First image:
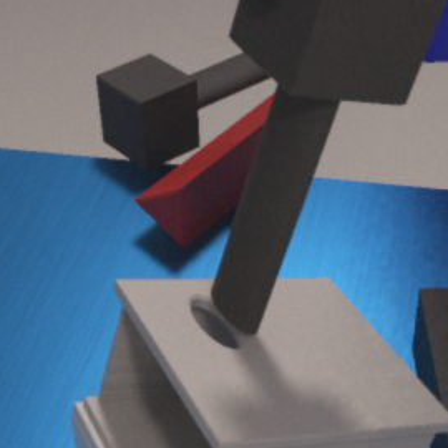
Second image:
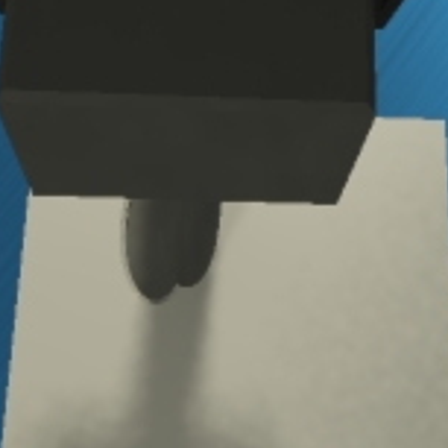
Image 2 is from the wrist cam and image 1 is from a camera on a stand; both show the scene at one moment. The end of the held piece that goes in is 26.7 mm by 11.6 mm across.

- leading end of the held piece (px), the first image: (234, 310)
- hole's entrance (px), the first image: (216, 321)
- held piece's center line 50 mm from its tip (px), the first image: (282, 168)
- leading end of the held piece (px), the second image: (189, 217)
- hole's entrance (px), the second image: (158, 226)
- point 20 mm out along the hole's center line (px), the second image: (156, 198)
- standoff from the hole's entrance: 3.3 mm
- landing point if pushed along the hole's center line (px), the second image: (189, 221)
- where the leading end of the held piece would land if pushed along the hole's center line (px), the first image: (231, 318)
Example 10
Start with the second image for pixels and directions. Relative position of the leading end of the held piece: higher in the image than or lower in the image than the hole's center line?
higher
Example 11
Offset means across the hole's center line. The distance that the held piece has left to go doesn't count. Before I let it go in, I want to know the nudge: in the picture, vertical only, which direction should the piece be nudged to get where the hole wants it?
Down
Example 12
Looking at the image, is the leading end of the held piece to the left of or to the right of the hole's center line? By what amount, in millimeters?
right, 6.0 mm
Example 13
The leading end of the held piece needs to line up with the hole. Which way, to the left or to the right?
left
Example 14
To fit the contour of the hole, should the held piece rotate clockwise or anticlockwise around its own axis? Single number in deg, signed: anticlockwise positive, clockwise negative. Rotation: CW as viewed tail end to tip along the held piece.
0
